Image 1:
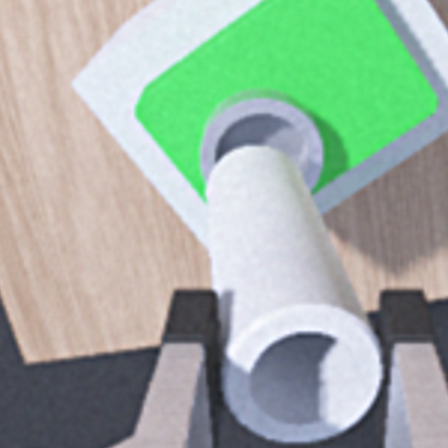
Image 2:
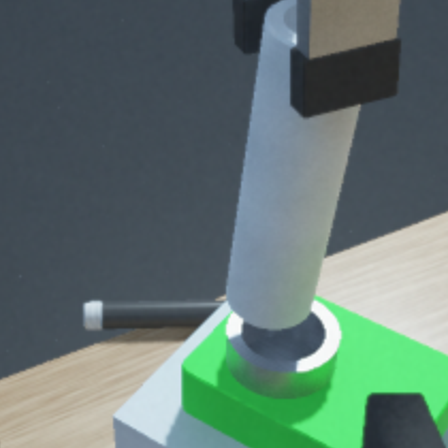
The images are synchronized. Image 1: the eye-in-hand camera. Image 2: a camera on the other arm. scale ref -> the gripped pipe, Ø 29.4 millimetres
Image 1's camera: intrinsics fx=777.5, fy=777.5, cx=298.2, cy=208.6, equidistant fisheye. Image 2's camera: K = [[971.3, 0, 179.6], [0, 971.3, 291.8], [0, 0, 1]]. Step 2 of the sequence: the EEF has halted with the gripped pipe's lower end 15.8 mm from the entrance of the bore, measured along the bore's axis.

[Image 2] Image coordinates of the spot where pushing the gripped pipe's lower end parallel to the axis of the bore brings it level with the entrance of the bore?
(266, 330)
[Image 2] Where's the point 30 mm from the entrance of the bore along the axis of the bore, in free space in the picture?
(289, 265)
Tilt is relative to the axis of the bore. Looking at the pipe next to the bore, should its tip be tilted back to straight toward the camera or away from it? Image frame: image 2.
Its tip should be tilted back toward the camera.
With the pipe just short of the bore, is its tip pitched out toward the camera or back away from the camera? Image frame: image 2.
Back away from the camera
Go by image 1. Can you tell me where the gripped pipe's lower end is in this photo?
(255, 193)
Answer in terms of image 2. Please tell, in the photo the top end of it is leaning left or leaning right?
right
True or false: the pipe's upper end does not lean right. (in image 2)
false
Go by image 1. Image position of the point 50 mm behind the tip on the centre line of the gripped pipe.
(273, 260)
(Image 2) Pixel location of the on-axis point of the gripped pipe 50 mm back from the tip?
(291, 181)
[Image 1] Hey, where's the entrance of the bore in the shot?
(261, 158)
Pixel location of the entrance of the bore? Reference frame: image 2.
(283, 330)
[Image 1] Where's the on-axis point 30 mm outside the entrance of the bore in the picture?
(263, 194)
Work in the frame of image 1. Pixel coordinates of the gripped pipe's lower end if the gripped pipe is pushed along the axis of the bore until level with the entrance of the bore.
(255, 174)
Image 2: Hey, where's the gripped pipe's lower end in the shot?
(269, 296)
